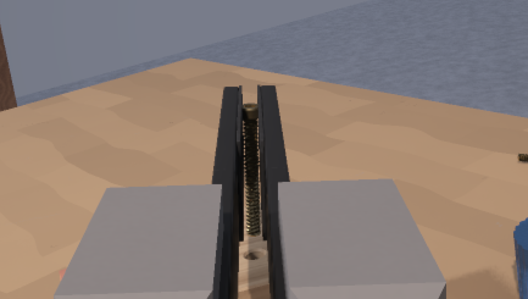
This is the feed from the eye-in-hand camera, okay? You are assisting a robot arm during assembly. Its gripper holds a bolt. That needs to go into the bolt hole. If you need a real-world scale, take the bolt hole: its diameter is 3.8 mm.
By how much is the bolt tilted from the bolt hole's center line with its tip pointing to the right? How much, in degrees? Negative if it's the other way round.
-7.1
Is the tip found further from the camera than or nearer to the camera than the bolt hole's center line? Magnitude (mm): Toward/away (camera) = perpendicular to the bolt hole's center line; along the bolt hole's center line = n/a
Further, 4 mm
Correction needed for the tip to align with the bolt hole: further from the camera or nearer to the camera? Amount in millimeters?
Nearer, 4 mm
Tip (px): x=253, y=233
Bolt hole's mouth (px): x=254, y=254
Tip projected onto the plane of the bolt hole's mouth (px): x=255, y=244
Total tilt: 7.1°
